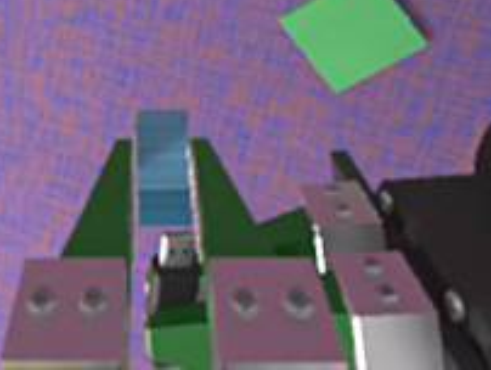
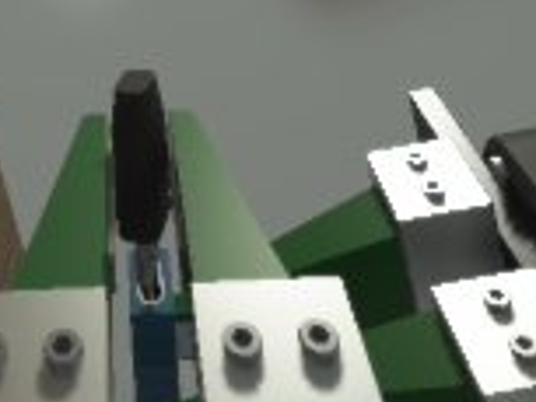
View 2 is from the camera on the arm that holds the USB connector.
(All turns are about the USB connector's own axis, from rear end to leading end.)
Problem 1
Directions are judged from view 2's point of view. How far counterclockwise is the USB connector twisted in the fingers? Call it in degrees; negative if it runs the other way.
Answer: -15
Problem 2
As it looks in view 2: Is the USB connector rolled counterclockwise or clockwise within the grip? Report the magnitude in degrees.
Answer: clockwise, 15 degrees
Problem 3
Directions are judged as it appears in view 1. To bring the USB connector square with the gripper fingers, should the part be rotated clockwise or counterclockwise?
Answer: clockwise
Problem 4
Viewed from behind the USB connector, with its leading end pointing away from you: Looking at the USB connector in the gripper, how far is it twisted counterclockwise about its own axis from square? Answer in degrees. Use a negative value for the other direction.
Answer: -15
